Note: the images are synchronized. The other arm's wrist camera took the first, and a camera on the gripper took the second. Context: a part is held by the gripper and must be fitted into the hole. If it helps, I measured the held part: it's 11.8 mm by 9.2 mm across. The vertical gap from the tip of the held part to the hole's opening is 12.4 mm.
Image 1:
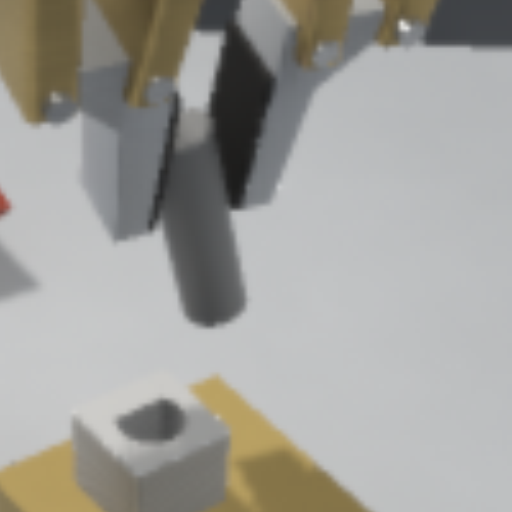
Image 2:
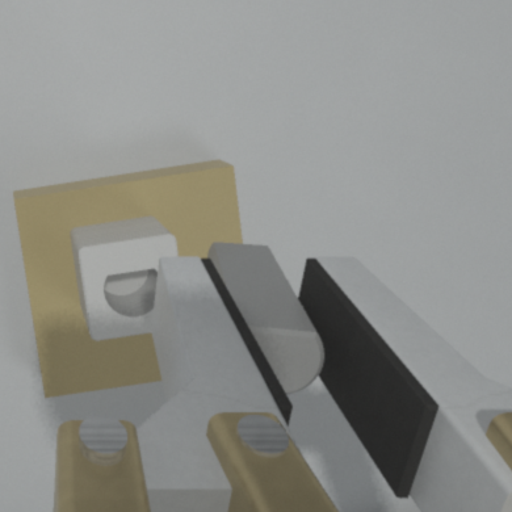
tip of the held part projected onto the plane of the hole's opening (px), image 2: (216, 241)
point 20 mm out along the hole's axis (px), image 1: (153, 328)
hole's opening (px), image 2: (133, 288)
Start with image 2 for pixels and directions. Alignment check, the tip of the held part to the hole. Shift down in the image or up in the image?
down
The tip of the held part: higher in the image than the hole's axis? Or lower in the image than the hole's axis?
higher
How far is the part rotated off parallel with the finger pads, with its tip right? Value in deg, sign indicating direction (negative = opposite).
14
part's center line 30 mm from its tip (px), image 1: (185, 172)
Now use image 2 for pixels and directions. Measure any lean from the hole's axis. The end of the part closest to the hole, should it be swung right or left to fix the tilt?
It should be swung left.
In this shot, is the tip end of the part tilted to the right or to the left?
It's tilted to the right.
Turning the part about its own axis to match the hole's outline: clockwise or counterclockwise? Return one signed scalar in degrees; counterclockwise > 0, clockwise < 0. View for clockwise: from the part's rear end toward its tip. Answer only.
9
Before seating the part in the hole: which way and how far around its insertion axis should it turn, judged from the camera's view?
counterclockwise 9°
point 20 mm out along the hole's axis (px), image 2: (156, 328)
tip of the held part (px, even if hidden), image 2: (239, 259)
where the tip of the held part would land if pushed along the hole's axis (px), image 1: (211, 360)
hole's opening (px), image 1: (151, 419)
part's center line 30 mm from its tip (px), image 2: (264, 325)
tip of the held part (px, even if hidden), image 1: (215, 305)
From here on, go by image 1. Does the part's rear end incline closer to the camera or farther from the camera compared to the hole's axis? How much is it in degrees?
closer, 8°
